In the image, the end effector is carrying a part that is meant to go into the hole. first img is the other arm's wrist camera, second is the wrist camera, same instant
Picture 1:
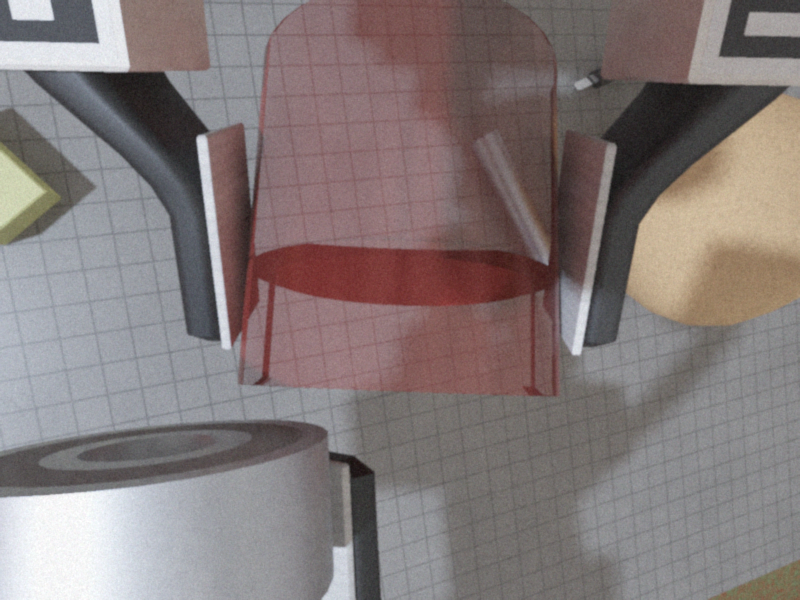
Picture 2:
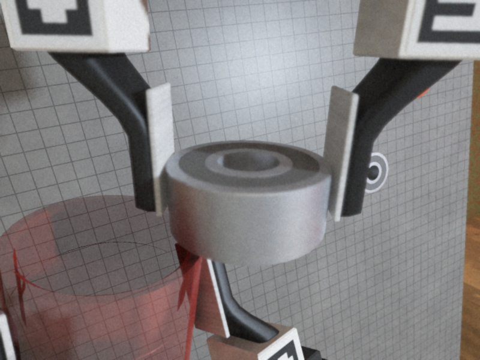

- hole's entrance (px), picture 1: (398,390)
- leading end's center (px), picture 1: (153,446)
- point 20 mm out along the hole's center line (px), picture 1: (392,532)
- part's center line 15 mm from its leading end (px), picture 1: (156,587)
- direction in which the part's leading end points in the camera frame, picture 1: [-0.06, -1.00, 0.07]
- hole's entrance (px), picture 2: (110,235)
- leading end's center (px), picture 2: (247,219)
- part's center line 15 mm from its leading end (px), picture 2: (248,163)
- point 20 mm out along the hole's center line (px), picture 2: (109,158)
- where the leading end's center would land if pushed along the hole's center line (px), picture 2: (242,242)
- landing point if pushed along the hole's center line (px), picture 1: (159,382)
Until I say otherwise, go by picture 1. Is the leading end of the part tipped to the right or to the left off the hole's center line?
left
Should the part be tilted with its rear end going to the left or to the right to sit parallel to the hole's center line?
left
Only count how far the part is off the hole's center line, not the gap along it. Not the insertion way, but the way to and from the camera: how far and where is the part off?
14 mm too close to the camera
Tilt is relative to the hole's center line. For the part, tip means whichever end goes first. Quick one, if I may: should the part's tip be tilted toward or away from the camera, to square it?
Away
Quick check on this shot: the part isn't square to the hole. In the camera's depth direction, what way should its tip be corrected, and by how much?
Away from the camera, 4°
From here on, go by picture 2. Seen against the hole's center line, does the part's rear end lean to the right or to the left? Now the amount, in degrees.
left, 7°
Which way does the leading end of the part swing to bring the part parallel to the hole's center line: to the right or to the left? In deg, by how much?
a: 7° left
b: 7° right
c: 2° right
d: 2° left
a
